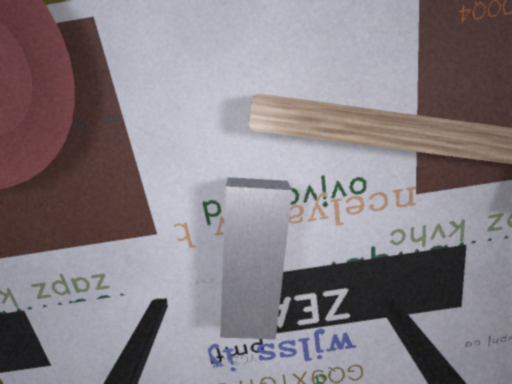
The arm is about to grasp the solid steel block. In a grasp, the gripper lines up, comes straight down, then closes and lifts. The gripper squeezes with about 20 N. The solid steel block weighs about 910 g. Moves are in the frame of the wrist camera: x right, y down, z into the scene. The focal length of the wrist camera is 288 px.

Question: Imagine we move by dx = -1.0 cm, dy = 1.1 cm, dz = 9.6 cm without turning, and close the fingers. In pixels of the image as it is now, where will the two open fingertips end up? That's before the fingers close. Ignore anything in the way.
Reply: [195, 266] and [309, 266]

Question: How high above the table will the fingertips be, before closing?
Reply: 1.7 cm

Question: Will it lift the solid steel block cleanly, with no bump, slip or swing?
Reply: Yes

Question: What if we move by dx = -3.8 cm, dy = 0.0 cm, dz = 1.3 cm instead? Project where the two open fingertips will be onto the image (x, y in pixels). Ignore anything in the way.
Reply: [88, 290] and [279, 289]

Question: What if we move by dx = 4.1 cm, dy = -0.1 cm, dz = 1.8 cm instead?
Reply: [271, 284] and [451, 283]
